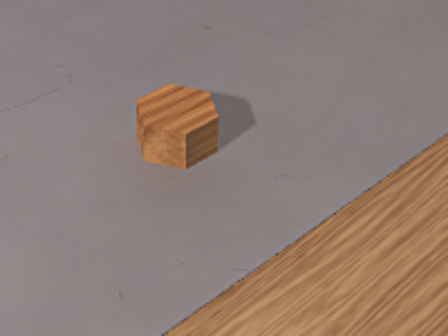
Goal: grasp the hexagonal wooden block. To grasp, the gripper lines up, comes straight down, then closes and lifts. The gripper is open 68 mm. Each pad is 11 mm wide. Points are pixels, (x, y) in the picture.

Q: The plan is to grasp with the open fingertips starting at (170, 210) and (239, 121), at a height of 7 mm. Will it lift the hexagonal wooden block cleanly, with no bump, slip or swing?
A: No
